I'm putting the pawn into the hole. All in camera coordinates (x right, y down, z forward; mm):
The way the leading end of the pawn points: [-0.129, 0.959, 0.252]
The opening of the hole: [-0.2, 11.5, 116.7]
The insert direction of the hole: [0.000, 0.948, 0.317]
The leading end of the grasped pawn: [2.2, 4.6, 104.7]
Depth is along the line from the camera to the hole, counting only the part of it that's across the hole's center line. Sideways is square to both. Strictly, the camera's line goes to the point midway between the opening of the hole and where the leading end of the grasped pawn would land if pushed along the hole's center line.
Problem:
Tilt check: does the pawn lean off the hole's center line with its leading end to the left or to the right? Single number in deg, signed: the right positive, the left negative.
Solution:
-7
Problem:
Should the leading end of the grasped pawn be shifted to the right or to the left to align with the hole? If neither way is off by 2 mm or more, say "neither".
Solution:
Left
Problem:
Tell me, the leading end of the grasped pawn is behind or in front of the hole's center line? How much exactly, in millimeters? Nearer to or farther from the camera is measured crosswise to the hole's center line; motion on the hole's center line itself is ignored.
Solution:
In front, 9 mm
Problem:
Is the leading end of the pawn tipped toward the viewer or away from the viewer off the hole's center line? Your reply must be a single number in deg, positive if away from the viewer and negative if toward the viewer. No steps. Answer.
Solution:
-4
